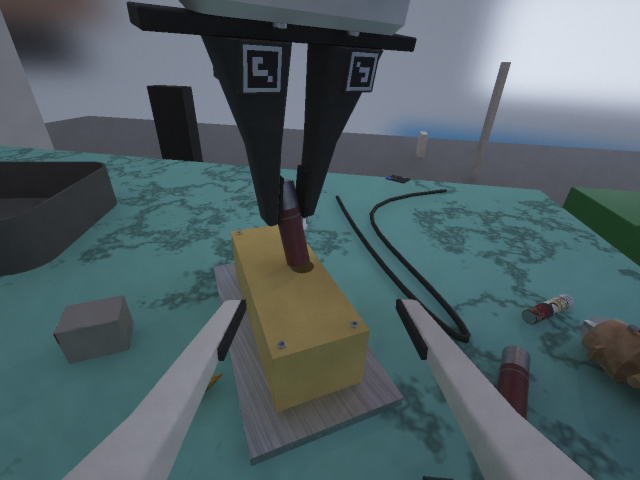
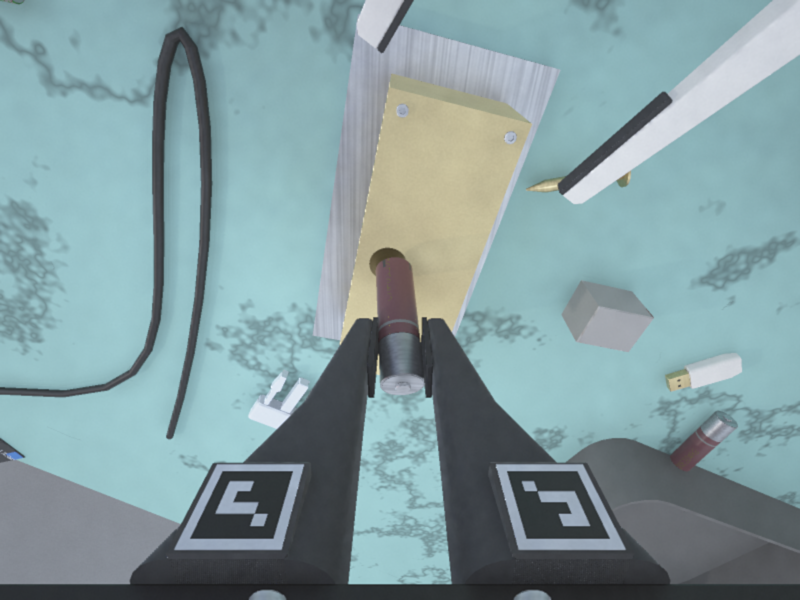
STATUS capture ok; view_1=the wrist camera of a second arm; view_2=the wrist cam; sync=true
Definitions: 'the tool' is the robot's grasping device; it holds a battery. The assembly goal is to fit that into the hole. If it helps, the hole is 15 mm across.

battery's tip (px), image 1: (298, 262)
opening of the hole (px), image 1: (302, 266)
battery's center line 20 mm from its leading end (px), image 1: (291, 231)
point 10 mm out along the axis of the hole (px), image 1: (302, 252)
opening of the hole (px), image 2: (388, 264)
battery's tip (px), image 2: (393, 269)
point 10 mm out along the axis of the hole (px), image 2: (387, 277)
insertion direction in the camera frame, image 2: [0.00, -0.57, 0.82]
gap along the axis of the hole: 4 mm
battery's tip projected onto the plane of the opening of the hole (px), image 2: (394, 265)
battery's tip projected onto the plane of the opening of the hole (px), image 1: (298, 267)
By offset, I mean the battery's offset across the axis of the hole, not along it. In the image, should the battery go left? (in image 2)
Yes
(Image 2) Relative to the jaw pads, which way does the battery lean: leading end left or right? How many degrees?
4 degrees left
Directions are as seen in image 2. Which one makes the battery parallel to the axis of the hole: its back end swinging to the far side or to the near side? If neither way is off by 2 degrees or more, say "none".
near side
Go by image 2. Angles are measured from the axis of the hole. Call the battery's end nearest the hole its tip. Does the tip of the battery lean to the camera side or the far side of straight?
It leans to the camera side, by 16°.
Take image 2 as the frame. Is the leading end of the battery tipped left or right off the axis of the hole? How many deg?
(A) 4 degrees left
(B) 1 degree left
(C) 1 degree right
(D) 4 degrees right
A
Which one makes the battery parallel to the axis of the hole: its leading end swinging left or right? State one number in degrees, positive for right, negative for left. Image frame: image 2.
+4
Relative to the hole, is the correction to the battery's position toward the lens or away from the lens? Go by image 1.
Away from the lens
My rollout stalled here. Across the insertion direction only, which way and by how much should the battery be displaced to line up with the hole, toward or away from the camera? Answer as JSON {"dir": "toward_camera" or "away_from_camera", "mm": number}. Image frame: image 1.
{"dir": "away_from_camera", "mm": 1}
